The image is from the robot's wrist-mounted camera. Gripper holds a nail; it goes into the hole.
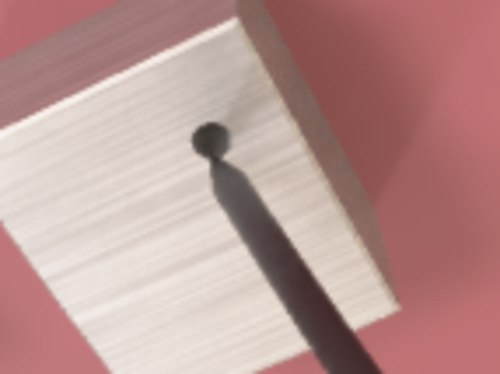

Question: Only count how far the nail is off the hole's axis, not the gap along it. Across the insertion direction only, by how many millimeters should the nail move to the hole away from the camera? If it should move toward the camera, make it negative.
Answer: -2 mm

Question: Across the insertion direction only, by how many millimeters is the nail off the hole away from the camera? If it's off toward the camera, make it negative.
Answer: +2 mm

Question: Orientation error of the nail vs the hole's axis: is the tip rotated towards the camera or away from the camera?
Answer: towards

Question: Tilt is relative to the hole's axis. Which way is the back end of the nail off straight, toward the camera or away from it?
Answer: Away from the camera, by 5°.

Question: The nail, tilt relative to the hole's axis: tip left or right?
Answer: left
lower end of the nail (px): (210, 154)
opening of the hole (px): (212, 141)
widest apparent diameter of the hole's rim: 42 px
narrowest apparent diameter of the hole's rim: 37 px
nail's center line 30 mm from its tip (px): (319, 321)
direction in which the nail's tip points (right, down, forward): [-0.45, -0.41, 0.80]
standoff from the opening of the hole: 0.000 m
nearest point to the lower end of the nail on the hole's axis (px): (212, 142)
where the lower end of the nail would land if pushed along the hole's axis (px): (210, 153)
